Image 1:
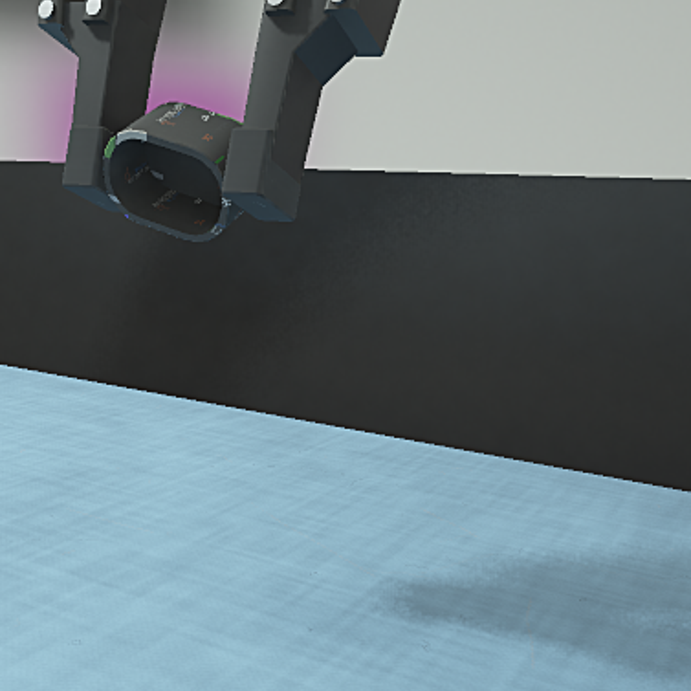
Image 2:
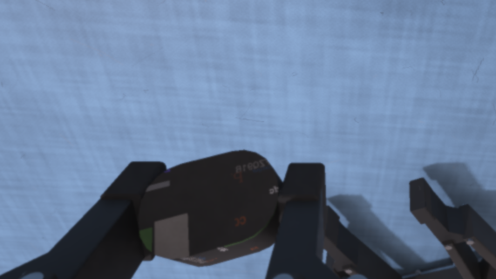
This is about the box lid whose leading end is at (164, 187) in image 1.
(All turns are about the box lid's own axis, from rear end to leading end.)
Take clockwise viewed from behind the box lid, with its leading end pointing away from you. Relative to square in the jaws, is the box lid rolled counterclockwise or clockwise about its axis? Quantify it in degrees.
Counterclockwise, 15°
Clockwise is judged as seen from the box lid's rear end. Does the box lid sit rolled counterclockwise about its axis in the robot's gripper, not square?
Yes
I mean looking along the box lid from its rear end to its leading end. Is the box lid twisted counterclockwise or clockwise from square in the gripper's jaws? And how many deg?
Counterclockwise, 15°
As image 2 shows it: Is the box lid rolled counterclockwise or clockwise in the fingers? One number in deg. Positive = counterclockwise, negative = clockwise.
+15
